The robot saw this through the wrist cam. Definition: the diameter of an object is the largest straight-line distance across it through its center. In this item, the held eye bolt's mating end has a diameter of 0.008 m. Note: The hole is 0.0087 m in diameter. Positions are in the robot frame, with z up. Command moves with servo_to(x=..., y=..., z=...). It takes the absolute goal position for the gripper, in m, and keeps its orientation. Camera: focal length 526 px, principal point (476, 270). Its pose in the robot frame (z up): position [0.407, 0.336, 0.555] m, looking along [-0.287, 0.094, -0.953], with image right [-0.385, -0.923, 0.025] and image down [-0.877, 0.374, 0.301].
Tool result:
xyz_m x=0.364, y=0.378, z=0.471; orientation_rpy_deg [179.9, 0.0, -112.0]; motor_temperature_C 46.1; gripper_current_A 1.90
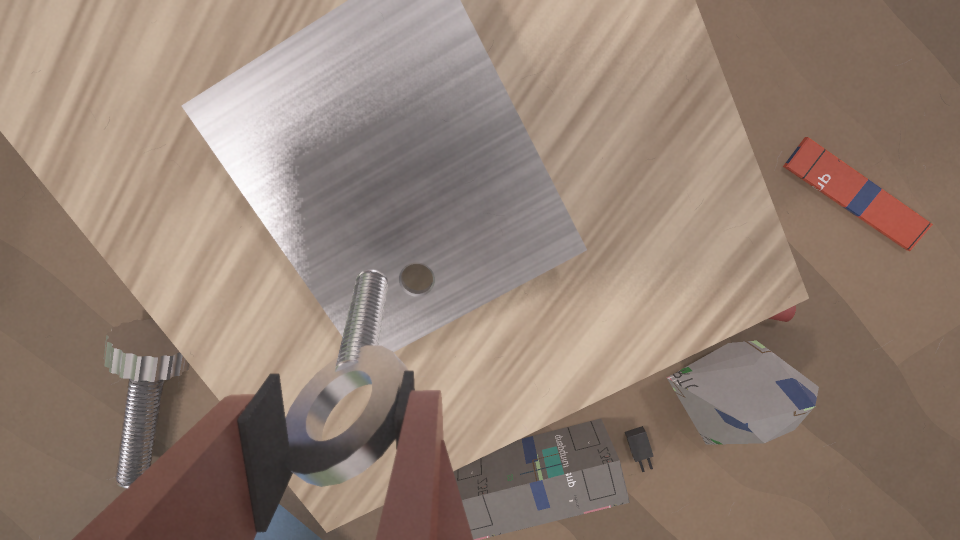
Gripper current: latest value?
1.90 A

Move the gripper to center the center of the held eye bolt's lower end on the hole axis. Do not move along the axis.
servo_to(x=0.357, y=0.370, z=0.471)

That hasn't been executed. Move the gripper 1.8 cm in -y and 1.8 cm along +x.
servo_to(x=0.382, y=0.360, z=0.471)
